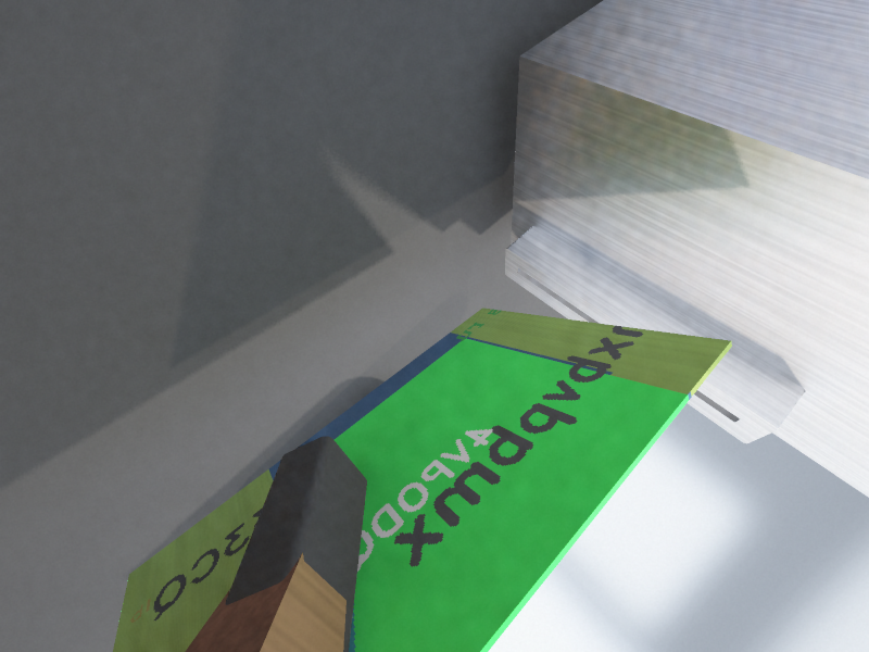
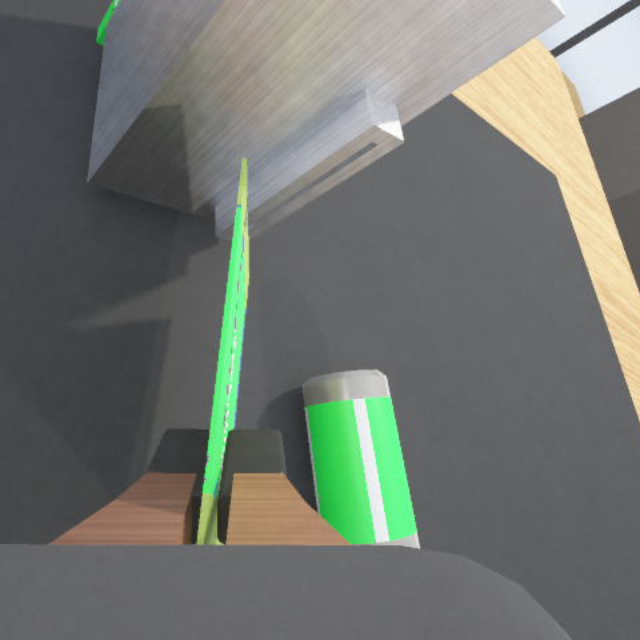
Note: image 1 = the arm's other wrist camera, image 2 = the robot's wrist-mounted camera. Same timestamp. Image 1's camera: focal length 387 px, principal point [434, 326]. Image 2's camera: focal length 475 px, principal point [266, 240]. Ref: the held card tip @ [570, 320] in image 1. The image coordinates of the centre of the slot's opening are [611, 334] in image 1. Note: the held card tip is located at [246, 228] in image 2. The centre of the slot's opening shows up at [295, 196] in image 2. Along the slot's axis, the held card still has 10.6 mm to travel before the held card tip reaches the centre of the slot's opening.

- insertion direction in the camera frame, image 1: [0.73, -0.63, 0.26]
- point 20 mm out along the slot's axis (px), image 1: [553, 394]
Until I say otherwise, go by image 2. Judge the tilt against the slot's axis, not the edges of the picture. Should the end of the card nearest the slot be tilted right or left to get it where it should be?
left
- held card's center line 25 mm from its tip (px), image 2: [236, 323]
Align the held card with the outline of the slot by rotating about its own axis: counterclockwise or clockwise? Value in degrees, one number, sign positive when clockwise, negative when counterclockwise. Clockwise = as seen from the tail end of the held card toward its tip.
+36
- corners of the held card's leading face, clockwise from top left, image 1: [486, 307], [720, 338], [721, 343], [487, 310]
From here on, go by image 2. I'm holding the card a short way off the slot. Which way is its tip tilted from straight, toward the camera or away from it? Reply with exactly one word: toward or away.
away
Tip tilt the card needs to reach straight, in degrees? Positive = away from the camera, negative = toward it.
-6°
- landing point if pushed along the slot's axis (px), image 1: [604, 288]
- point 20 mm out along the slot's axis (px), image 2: [302, 265]
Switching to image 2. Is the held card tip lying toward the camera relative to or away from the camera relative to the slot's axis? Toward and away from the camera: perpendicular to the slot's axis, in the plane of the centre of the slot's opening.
toward
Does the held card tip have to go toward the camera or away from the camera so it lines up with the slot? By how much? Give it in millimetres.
away, 4.0 mm
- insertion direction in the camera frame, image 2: [-0.06, -0.90, 0.43]
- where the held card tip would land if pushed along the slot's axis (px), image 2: [244, 192]
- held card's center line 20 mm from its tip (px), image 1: [501, 382]
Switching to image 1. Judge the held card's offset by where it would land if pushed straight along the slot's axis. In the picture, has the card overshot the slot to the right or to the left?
It has overshot to the left.
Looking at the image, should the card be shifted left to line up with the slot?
No
